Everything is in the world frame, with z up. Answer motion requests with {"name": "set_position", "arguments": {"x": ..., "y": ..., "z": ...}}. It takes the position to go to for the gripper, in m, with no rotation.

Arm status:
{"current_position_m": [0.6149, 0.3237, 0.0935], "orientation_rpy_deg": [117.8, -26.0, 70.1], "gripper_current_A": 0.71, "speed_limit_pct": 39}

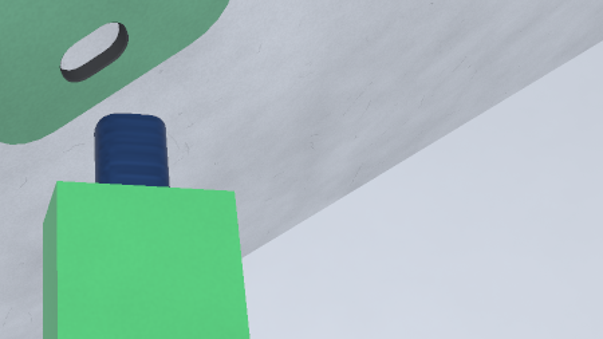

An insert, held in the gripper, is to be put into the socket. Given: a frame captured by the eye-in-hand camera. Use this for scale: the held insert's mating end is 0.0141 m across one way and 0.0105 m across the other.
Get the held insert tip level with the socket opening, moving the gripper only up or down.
{"name": "set_position", "arguments": {"x": 0.6149, "y": 0.3237, "z": 0.0801}}
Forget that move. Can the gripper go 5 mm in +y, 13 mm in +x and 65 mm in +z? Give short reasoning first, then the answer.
Now at [0.6149, 0.3237, 0.0935]
Move by [0.0130, 0.0050, 0.0650]
x: 0.6149 + 0.0130 = 0.6279
y: 0.3237 + 0.0050 = 0.3287
z: 0.0935 + 0.0650 = 0.1585
=> {"name": "set_position", "arguments": {"x": 0.6279, "y": 0.3287, "z": 0.1585}}
